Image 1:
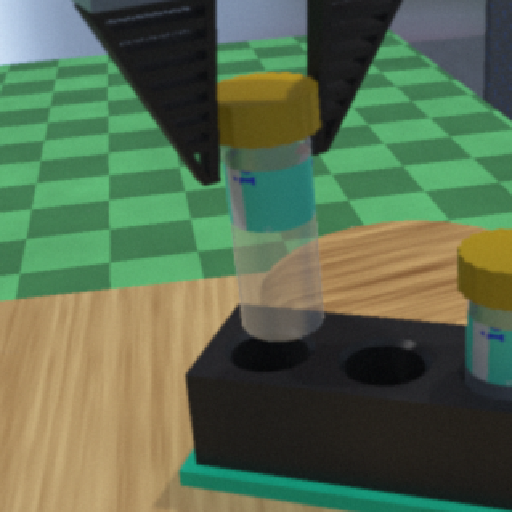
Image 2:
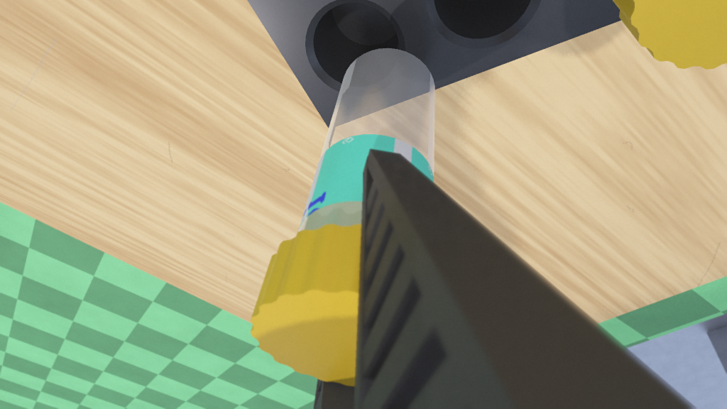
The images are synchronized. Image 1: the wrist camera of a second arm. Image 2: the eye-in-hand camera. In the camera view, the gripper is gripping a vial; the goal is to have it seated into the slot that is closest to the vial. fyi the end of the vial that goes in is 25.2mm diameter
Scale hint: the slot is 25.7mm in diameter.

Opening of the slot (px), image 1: (269, 348)
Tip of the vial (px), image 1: (283, 321)
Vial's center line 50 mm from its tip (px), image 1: (268, 171)
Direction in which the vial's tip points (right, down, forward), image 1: [0.08, 0.88, 0.46]
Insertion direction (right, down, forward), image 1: [0.06, 0.90, 0.44]
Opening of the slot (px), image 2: (354, 50)
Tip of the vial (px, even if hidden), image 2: (388, 90)
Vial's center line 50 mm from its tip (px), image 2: (367, 228)
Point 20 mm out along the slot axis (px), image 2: (344, 83)
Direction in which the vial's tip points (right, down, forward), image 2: [0.12, -0.72, 0.69]
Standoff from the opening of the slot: 15.3 mm
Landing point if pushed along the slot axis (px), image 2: (392, 64)
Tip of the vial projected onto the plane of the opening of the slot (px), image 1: (286, 364)
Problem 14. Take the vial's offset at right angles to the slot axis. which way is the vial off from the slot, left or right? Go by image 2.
right
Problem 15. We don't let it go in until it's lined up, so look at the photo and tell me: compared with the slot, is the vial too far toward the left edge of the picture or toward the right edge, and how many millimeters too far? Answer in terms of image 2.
Toward the right edge, 11.9 mm
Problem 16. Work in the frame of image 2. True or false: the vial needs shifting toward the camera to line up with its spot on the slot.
True
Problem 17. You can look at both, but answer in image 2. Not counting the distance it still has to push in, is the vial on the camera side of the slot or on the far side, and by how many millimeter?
On the far side, 1.2 mm.
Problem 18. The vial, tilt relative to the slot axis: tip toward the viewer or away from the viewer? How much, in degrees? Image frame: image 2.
Toward, 2 deg
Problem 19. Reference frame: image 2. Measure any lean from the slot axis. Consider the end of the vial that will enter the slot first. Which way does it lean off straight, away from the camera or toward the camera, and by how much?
Toward the camera, 2°
